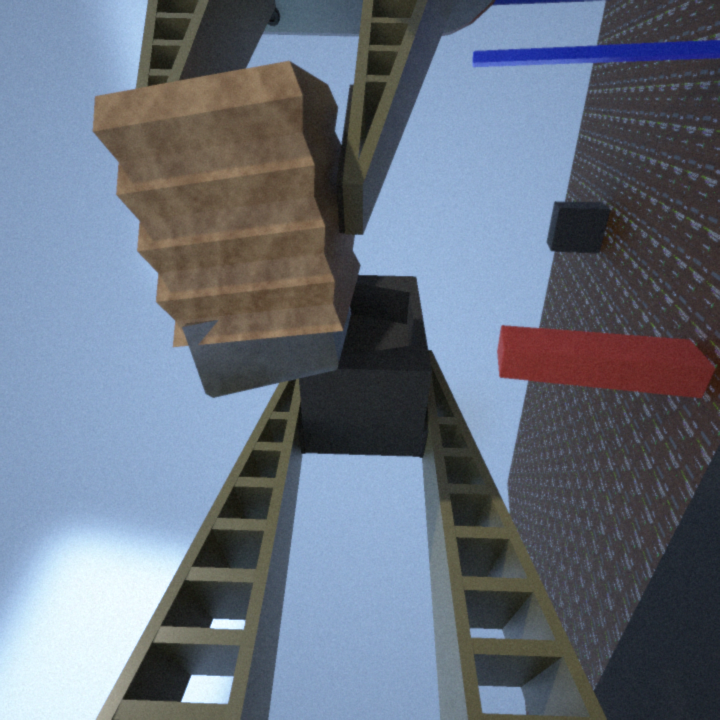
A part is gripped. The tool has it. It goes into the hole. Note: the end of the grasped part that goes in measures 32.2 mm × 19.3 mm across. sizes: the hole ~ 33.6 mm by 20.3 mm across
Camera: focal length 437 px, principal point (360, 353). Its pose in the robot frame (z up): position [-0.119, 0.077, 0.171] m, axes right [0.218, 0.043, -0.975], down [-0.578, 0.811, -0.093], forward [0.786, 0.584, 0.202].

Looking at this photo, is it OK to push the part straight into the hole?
No. Tilt the part's rear end 8 deg to the right and 11 deg nearer to the camera, pivoting on its leading end. Roll it 2 deg anticlockwise, as seen from its rear end. Move the part 14 mm to the right and 17 mm further from the camera. Then guide it straight in.
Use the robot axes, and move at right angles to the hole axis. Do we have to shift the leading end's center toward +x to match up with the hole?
Yes
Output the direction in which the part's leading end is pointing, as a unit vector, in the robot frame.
[-0.13, 0.98, -0.13]
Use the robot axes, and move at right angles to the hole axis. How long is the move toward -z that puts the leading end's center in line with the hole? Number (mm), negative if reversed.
9
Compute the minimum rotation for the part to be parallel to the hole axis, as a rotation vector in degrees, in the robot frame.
[11, 0, -8]
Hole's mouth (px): (366, 314)
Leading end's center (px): (293, 347)
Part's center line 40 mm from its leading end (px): (233, 89)
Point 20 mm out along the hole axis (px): (368, 225)
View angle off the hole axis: 58 deg
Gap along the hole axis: 4 mm
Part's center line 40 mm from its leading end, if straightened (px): (269, 86)
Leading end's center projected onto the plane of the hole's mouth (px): (295, 365)
